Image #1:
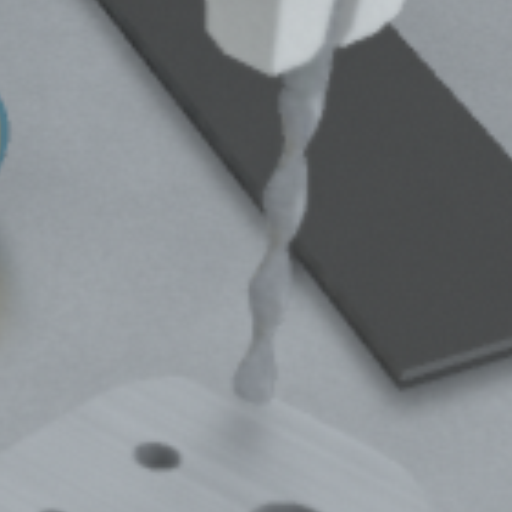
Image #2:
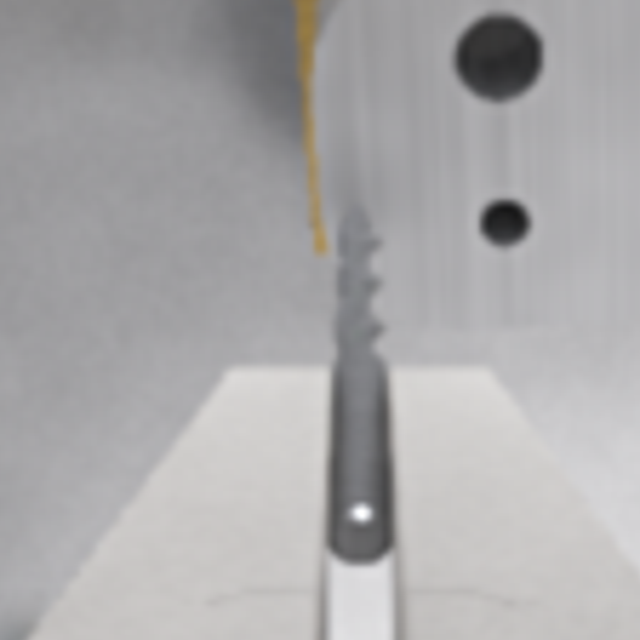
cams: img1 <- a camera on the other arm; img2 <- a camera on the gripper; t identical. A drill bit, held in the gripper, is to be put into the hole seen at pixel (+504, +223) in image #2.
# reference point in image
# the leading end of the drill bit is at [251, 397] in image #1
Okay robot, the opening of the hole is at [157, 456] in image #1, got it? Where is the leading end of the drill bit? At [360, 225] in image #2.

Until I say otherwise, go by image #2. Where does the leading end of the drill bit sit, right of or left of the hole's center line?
left

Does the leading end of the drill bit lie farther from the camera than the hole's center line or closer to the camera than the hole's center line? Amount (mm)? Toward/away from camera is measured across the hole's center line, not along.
closer, 1.6 mm

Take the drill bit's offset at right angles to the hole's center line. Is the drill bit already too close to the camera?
Yes
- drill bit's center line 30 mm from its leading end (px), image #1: [306, 71]
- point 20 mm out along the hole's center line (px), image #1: [188, 239]
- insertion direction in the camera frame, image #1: [-0.10, 0.87, 0.49]
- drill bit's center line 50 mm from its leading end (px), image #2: [360, 522]
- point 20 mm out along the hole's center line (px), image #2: [525, 319]
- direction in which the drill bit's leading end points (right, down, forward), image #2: [0.00, -0.40, 0.92]
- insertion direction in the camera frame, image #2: [0.00, -0.41, 0.91]
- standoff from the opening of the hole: 1.2 mm
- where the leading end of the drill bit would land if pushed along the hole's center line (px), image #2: [360, 220]
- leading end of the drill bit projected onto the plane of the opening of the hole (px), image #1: [249, 409]

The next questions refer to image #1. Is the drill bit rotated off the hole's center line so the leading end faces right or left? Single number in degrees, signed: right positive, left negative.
-0.5
